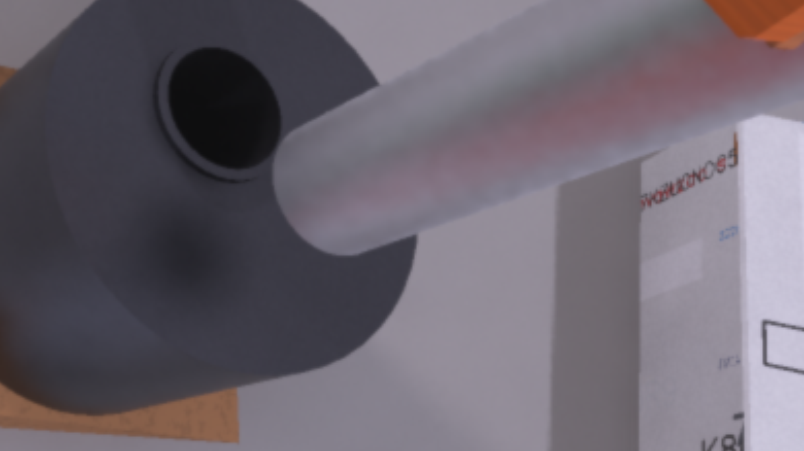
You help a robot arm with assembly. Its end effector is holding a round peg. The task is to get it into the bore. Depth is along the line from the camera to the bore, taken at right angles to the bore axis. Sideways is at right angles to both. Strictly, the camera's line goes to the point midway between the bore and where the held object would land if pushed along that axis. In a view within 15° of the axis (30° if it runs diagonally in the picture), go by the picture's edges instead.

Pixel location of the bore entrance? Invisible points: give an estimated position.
(225, 107)
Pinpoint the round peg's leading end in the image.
(324, 191)
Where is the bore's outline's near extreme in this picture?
(178, 130)
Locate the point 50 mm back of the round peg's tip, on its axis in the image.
(678, 38)
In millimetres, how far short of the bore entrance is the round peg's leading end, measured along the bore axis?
14.8 mm
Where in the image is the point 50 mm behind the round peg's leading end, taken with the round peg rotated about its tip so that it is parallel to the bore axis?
(678, 38)
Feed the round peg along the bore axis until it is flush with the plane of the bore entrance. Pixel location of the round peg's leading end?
(256, 221)
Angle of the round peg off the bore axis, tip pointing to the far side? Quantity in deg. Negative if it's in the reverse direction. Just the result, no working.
0
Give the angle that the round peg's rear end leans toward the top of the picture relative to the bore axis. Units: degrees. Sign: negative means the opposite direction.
0
